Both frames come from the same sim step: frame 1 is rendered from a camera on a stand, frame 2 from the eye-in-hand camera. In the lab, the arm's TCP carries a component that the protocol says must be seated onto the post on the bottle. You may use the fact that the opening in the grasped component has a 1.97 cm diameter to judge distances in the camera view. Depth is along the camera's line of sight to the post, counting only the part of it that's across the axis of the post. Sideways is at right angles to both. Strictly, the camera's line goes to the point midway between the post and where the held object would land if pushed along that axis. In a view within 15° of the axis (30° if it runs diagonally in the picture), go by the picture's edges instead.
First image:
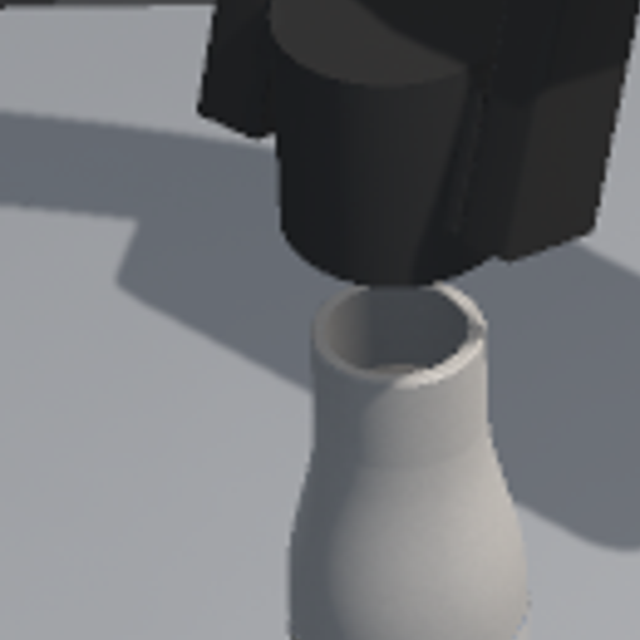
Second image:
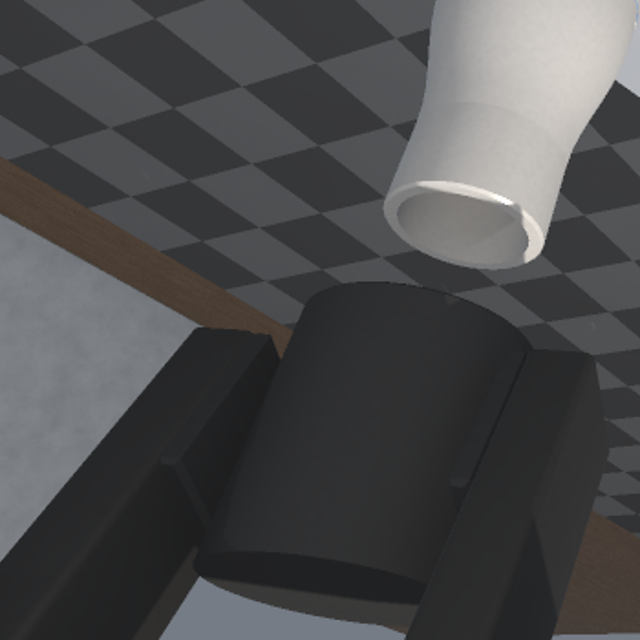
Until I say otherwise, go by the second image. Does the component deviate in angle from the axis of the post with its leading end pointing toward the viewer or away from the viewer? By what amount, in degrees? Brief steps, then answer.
Leading end at (423, 337)
20 mm back along its center line: (354, 536)
If it were straight, that would be at (354, 536)
The difference has a component of 0.1 px toward the viewer
At about 2.87 px/mm, that's 0.1 / 2.87 = 0.0 mm
Its rear end leans asin(0.0 / 20) = 0° that way
So: 0°
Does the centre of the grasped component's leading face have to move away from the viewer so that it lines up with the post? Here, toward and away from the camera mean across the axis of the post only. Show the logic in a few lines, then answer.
The second image: leading end at (423, 337), post at (463, 229)
The first image: leading end at (397, 217), post at (397, 328)
Let g be the gap along the axis, d the offset away from the second image's camera, and s the offset to the right in the second image
s ≈ -0.3 mm
In the second image it looks 11.7 mm out along the axis: 0.87 g + 0.49 d = 11.7
In the first image it looks 0.5 mm across the axis (right is positive): -0.92 d + 0.39 s = 0.5
Solving: g = 13.8 mm, d = -0.7 mm
So: Yes
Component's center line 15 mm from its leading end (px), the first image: (393, 95)
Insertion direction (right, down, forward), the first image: [0.00, 0.73, 0.69]
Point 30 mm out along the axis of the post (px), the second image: (371, 497)
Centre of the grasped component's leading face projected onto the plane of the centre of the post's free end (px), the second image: (461, 225)
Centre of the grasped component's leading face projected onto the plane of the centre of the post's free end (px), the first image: (402, 324)
